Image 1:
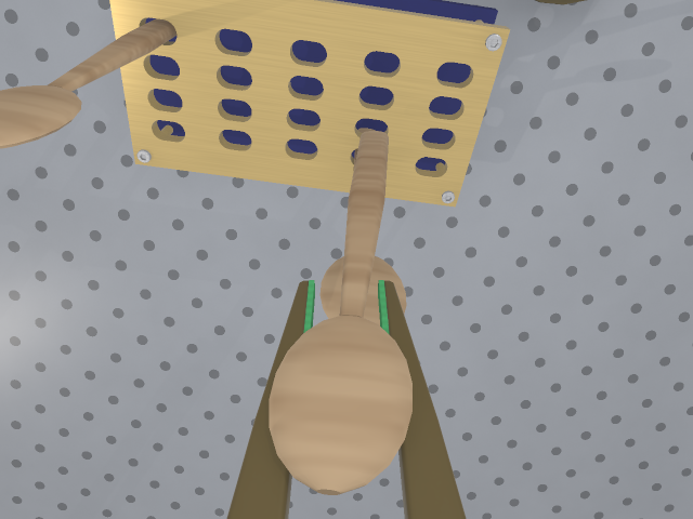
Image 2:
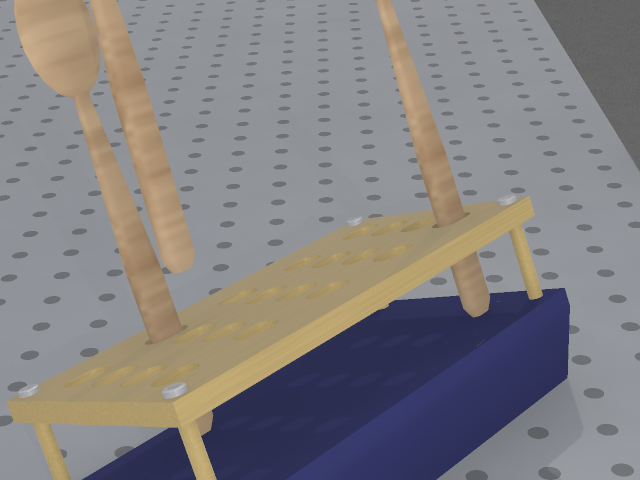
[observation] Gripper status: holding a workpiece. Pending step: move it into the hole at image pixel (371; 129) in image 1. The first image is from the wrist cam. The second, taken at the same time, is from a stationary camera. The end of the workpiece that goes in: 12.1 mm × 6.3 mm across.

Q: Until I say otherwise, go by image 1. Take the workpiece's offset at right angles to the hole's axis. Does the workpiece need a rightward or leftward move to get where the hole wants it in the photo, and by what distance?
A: Leftward, 1.6 mm
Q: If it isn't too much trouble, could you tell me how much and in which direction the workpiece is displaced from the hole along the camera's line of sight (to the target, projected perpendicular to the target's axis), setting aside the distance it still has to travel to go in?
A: 5.7 mm toward the camera
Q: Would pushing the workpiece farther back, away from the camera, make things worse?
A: No
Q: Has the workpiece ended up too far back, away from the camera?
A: No
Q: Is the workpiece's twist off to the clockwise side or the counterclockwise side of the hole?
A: counterclockwise
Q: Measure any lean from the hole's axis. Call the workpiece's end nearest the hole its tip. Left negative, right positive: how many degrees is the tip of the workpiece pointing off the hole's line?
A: 3°
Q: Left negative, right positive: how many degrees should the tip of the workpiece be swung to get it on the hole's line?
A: -3°
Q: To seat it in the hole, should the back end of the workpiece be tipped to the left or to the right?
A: right
